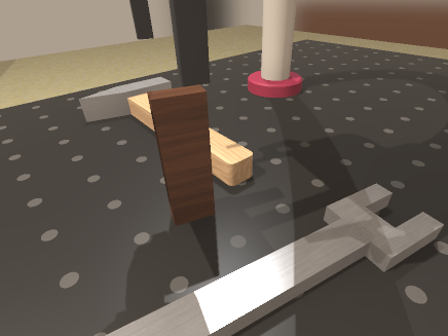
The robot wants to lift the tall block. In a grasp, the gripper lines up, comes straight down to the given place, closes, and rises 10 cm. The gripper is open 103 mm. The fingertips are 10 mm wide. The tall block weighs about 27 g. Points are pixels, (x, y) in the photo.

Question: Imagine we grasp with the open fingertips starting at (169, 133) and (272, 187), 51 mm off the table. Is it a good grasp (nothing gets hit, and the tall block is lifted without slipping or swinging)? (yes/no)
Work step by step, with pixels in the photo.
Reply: Way in: clear.
The fingers overlap it by 48 mm from their tips.
They meet a corner or a slope.
That's too steep for friction to hold.
Answer: no
